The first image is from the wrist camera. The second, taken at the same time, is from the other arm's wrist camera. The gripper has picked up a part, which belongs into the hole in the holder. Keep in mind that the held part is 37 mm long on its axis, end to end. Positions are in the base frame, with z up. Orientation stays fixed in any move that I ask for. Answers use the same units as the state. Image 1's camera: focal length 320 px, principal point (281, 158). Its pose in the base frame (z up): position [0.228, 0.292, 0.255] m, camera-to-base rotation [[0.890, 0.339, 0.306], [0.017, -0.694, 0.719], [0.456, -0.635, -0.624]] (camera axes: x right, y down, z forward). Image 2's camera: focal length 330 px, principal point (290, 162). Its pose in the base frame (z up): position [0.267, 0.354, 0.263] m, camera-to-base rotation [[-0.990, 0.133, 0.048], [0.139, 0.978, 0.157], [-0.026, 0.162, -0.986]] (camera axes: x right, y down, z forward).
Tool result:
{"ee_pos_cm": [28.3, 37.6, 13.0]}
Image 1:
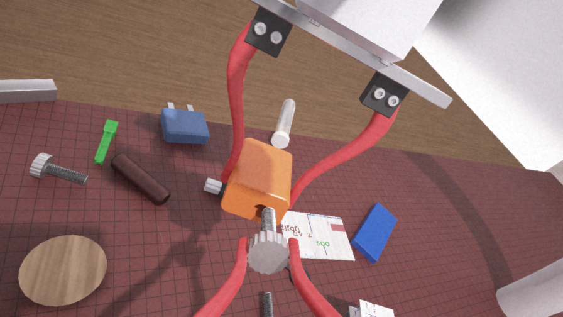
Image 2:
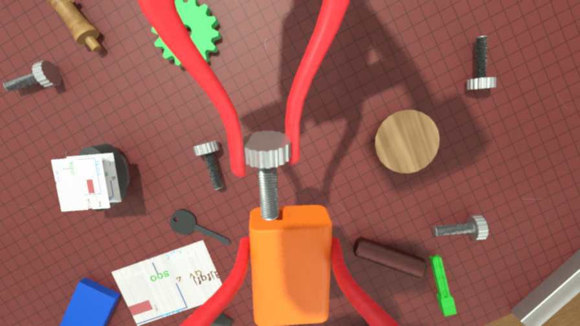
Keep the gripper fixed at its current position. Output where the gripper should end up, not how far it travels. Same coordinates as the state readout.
[28.3, 37.6, 13.0]
